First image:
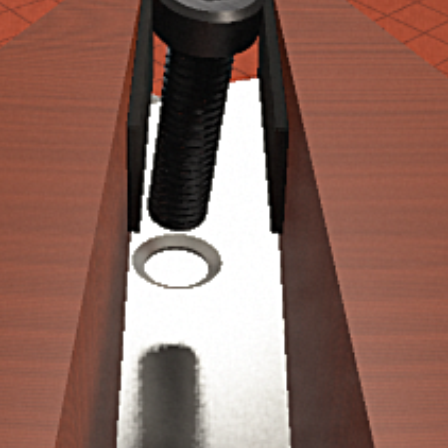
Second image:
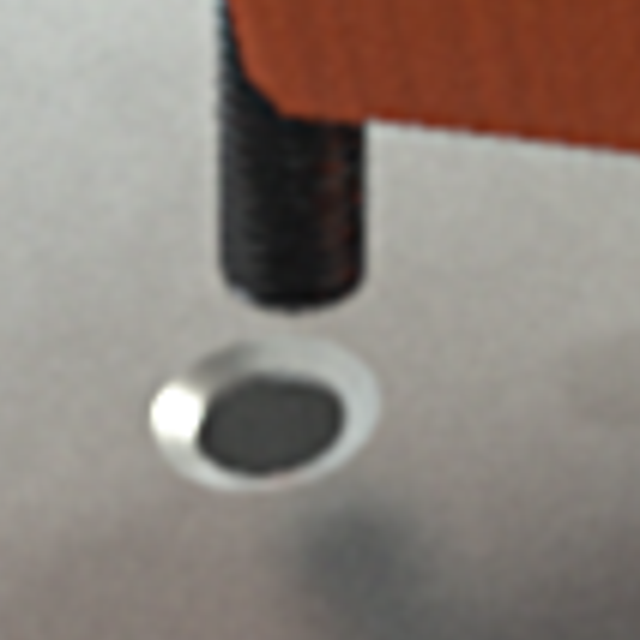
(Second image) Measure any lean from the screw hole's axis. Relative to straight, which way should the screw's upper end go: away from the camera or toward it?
Its upper end should go toward the camera.
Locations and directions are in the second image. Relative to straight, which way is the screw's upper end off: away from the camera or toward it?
Its upper end is off away from the camera.
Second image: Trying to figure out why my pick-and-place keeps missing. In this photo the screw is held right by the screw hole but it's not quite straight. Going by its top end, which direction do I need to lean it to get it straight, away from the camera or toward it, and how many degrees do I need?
Toward the camera, 3°
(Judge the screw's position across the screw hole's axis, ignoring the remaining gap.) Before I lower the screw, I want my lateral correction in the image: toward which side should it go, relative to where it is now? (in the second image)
The left.
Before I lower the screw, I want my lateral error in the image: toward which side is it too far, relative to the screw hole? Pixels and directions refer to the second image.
The right.
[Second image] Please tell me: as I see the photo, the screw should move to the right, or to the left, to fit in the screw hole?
To the left
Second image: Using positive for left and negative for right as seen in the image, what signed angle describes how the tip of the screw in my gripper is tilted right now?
8°
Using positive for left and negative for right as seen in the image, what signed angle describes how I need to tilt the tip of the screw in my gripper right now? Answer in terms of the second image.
-8°
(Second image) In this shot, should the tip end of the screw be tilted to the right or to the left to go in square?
It should be tilted to the right.
